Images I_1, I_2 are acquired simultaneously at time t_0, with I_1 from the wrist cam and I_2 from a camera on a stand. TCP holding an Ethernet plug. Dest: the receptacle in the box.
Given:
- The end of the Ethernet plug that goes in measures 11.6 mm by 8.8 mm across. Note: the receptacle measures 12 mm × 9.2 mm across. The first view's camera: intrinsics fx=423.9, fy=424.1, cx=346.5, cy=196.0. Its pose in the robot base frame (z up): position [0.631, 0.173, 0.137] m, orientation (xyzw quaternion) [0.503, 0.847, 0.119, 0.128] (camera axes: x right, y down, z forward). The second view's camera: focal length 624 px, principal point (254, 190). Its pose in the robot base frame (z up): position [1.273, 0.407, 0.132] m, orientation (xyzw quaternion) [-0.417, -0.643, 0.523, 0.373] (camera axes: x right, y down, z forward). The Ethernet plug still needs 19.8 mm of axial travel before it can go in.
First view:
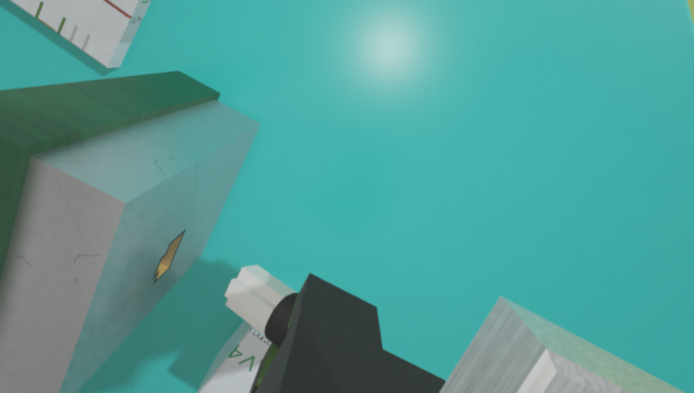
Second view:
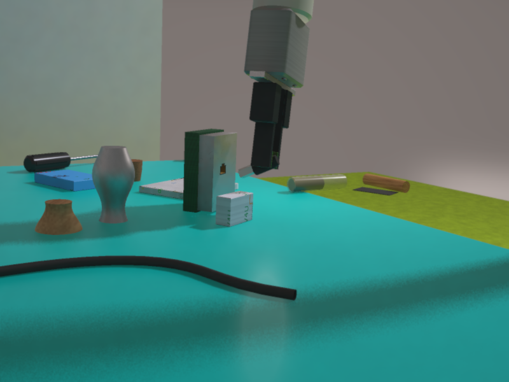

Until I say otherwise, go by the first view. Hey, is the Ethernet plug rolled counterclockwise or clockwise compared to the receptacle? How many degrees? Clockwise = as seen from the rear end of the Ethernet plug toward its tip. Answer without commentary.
clockwise, 11 degrees
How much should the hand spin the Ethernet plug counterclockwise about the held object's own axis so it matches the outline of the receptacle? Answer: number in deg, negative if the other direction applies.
11
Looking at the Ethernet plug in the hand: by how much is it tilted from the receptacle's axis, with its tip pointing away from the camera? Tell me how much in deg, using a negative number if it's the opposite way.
26
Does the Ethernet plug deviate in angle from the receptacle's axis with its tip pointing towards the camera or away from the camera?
away
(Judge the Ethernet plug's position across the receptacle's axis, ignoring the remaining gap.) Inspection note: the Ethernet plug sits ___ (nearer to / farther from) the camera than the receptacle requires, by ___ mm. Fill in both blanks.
Farther from, 2.5 mm
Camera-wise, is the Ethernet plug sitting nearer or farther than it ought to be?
farther
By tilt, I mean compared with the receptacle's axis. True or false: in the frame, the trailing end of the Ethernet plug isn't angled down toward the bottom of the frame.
False
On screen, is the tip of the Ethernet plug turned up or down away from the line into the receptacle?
up
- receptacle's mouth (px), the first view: (169, 256)
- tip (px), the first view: (241, 284)
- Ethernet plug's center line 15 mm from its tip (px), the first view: (281, 314)
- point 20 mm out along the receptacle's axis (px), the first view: (237, 290)
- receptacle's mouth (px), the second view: (222, 169)
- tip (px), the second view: (240, 174)
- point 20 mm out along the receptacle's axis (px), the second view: (241, 171)
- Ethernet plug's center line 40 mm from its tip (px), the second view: (276, 160)
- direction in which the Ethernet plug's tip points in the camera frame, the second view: [-0.89, 0.36, 0.27]
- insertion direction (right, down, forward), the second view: [-0.93, -0.11, 0.36]
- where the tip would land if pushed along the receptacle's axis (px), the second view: (222, 172)
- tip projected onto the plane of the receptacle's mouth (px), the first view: (175, 251)
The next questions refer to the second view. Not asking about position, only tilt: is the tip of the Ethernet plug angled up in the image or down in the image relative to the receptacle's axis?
down
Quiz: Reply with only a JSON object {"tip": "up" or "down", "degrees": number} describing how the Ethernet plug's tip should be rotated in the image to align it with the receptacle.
{"tip": "up", "degrees": 27}
